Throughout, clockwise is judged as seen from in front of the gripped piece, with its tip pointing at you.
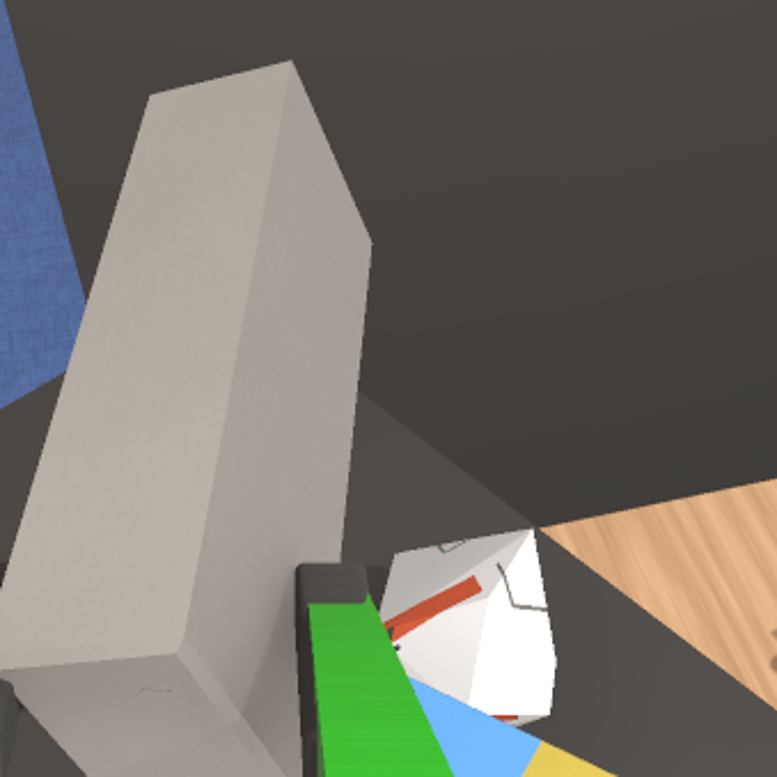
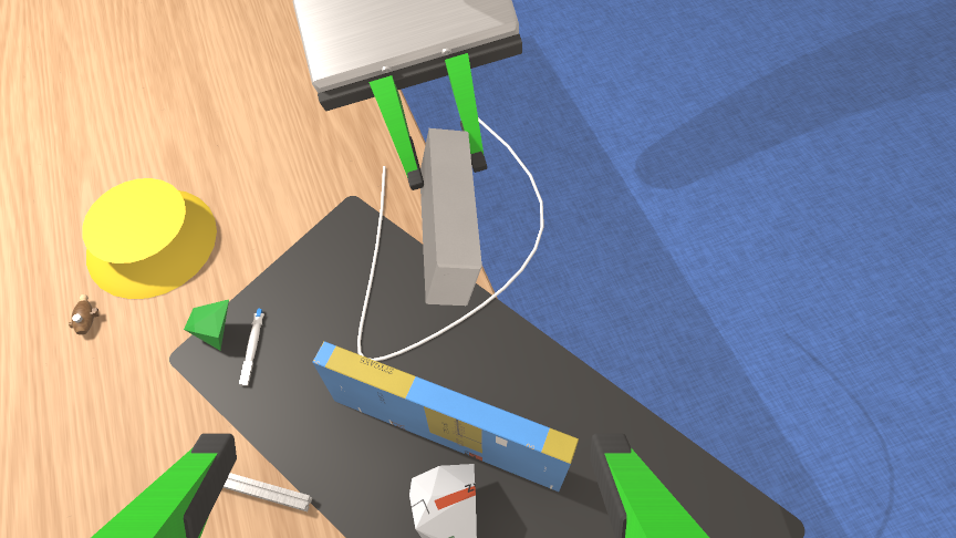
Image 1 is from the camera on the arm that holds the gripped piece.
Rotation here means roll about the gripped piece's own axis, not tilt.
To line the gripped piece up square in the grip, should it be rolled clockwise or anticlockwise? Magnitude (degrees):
21.6° anticlockwise
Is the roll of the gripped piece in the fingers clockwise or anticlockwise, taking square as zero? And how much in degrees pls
21.6° clockwise
